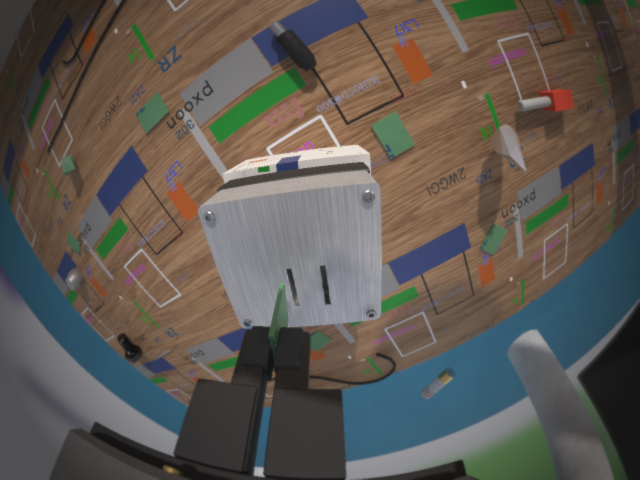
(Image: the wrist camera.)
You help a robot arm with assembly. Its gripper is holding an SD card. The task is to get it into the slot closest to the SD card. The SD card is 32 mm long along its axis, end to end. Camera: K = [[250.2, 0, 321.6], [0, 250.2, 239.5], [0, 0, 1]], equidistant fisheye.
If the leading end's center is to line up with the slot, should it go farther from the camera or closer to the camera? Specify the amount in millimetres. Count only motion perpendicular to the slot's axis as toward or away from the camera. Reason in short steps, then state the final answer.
Leading end at [284, 302], slot at [293, 289]
Gap along the axis ≈ 8.2 mm
Pushed straight in, it lands at [286, 291]
Its miss has a component of 3.5 px farther from the camera
Scale that way ≈ 1.52 px/mm
Offset = 3.5 / 1.52 = 2.3 mm
So: 2.3 mm closer
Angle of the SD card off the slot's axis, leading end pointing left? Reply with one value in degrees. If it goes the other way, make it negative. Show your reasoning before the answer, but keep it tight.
Leading end at [284, 302]
10 mm back along its center line: [282, 316]
If it were straight, that would be at [281, 316]
The difference has a component of 0.1 px right
At about 2.22 px/mm, that's 0.1 / 2.22 = 0.0 mm
Its rear end leans asin(0.0 / 10) = 0° that way
So: 0
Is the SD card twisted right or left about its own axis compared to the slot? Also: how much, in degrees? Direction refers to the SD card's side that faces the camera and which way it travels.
7 degrees right
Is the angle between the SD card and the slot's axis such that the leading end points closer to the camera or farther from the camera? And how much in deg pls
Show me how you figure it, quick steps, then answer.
Leading end at [284, 302]
10 mm back along its center line: [282, 316]
If it were straight, that would be at [281, 316]
The difference has a component of 0.1 px farther from the camera
At about 1.53 px/mm, that's 0.1 / 1.53 = 0.1 mm
Its rear end leans asin(0.1 / 10) = 1° that way, so its leading end points closer to the camera
So: 1 degree closer
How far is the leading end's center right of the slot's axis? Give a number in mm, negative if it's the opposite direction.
-3.1
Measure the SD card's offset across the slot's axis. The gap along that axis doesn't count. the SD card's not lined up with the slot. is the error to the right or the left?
to the left
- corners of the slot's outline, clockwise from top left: [286, 269], [291, 269], [299, 306], [295, 307]
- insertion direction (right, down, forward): [0.00, -0.46, 0.89]
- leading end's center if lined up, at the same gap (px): [291, 299]
